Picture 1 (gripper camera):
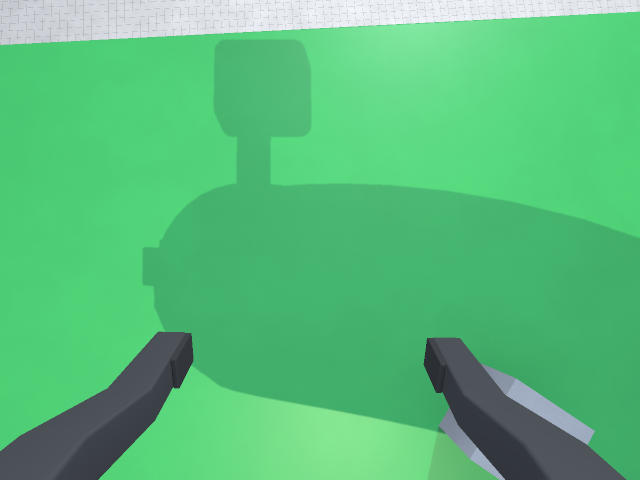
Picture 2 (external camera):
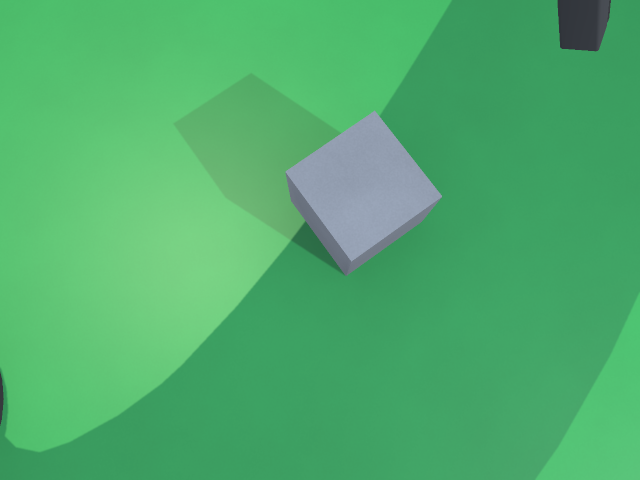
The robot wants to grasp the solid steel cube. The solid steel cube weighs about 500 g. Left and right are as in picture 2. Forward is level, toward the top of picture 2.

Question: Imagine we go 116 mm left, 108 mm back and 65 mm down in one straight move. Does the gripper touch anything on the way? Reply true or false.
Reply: true
